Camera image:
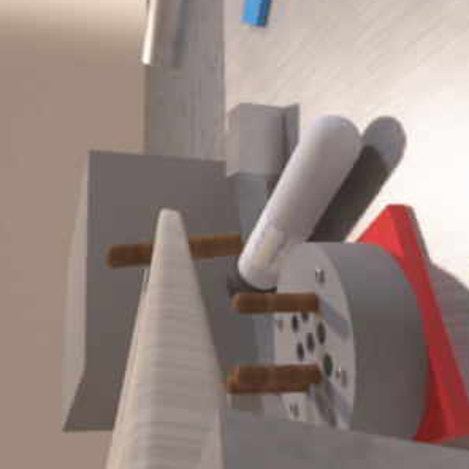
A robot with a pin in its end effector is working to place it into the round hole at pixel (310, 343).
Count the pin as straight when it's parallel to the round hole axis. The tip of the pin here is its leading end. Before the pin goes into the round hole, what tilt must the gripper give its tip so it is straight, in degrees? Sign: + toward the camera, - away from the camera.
-4.6°
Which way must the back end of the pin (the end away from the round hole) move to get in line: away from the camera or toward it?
Toward it
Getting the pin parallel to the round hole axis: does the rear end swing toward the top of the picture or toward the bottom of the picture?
Up
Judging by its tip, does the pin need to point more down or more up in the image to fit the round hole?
down
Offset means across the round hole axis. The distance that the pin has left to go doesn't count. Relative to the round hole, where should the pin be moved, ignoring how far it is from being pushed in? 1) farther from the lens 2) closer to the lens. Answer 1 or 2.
1
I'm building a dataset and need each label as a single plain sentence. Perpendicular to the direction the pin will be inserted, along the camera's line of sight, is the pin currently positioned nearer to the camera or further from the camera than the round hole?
It is positioned nearer to the camera.
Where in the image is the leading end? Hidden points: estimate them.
(241, 243)
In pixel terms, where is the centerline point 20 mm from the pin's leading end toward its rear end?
(171, 250)
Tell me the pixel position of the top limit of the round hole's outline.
(309, 332)
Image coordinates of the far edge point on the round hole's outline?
(306, 342)
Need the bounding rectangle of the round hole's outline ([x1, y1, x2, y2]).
[306, 332, 314, 354]
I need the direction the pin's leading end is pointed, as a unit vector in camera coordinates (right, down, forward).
[0.99, -0.09, 0.11]
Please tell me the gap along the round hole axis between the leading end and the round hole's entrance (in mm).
29.9
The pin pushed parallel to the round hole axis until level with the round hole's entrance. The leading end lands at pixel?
(341, 244)
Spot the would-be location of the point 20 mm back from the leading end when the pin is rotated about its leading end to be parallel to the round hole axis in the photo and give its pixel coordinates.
(171, 242)
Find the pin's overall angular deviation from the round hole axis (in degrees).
7.5
